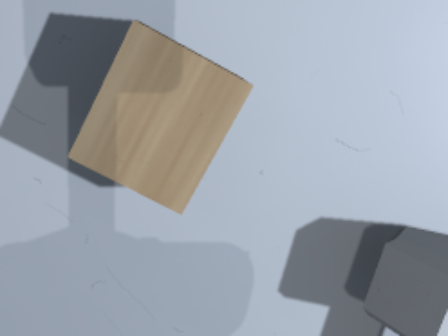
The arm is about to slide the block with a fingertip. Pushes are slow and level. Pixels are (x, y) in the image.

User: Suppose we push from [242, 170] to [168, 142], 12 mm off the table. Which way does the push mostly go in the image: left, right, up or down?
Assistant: left

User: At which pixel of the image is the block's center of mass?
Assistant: [159, 114]

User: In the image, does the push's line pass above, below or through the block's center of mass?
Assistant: Below it

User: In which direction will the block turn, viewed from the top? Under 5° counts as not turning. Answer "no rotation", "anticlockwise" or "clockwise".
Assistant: clockwise
